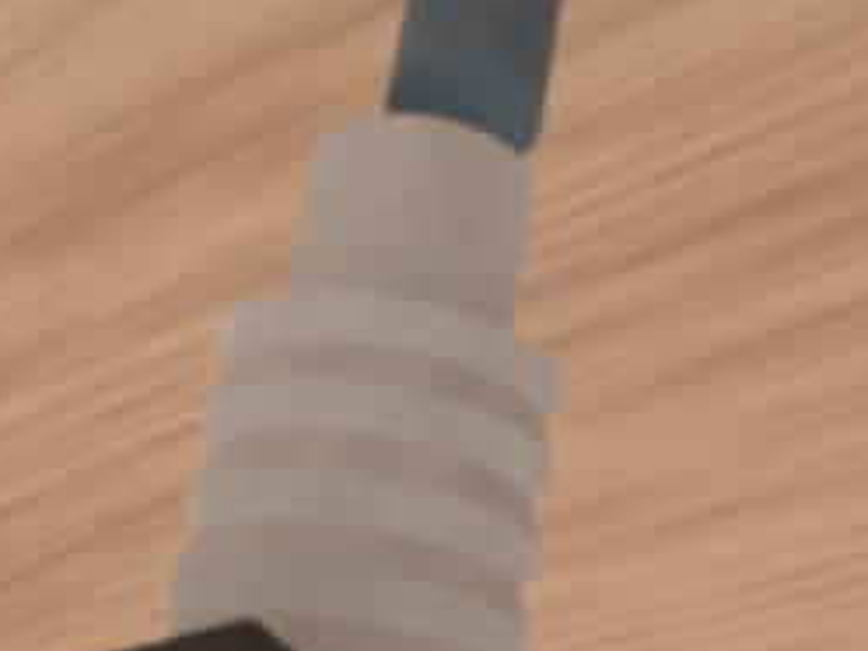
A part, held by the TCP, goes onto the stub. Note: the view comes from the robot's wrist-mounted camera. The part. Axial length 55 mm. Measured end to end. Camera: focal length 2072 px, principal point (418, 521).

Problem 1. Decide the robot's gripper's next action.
Swing the part's tail end 14.2° nearer to the camera, pivoting on its leading end. Move the part 1.9 mm to the right and 1.0 mm nearer to the camera. Then push it straight on.
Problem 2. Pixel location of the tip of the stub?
(463, 115)
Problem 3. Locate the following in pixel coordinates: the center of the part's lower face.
(424, 167)
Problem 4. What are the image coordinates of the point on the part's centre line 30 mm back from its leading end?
(348, 610)
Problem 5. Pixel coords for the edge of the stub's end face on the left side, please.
(385, 100)
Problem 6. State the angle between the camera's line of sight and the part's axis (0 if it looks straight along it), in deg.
63.4°
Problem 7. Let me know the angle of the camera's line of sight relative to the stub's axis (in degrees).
47.6°
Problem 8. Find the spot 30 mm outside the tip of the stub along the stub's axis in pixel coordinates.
(391, 498)
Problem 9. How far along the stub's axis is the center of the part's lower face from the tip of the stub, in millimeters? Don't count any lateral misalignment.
4.1 mm
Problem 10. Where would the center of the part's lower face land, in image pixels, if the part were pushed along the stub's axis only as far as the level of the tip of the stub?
(433, 120)
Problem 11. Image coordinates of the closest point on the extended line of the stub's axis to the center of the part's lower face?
(454, 162)
